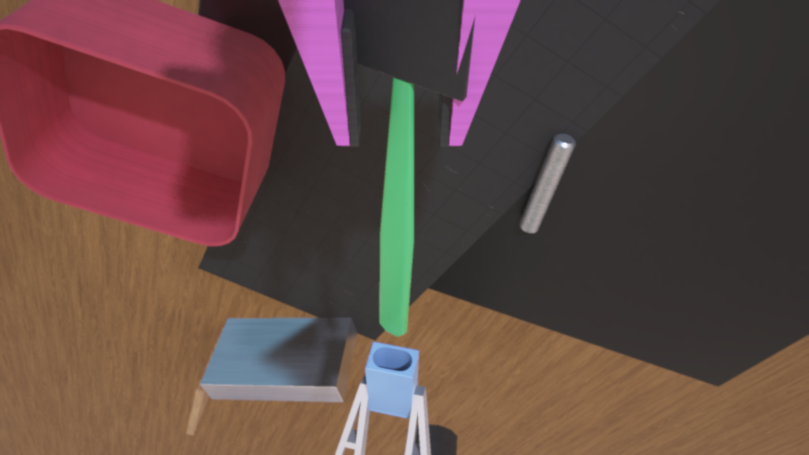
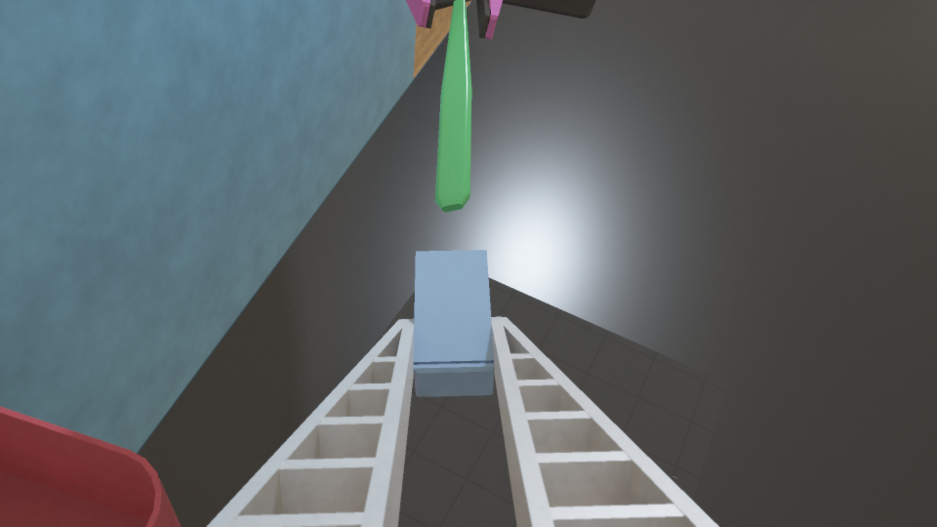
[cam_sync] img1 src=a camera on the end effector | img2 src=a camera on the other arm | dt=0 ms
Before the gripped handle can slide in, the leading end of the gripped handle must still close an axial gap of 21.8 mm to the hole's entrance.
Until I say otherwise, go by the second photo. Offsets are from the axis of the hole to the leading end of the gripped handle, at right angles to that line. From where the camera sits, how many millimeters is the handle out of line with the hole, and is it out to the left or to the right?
1 mm, to the right
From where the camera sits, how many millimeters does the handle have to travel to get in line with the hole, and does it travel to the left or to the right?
1 mm, to the left
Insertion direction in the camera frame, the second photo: [0.03, 0.76, -0.65]
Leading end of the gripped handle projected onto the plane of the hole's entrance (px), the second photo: (453, 263)
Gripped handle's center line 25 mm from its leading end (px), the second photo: (454, 150)
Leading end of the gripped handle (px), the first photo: (392, 331)
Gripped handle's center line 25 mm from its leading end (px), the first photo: (394, 293)
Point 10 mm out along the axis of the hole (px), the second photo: (450, 238)
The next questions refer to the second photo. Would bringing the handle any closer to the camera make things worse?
Yes
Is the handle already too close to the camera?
Yes
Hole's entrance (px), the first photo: (392, 359)
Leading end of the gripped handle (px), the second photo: (452, 207)
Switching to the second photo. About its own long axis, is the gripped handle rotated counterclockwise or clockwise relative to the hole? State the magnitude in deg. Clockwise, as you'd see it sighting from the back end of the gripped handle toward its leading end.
17.3° clockwise
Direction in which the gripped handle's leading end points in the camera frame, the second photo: [-0.02, 0.78, -0.62]
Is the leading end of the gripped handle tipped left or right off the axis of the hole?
Left
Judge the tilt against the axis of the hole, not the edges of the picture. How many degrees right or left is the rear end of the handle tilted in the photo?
2.5° right.
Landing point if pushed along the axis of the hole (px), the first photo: (393, 360)
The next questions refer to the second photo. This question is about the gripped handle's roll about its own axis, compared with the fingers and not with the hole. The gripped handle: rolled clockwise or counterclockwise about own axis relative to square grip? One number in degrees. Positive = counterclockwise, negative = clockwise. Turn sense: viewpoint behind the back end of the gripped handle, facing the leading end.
-30.0
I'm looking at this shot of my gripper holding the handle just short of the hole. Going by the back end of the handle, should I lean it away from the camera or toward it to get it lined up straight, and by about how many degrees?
Away from the camera, 2.4°
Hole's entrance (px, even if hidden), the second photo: (451, 264)
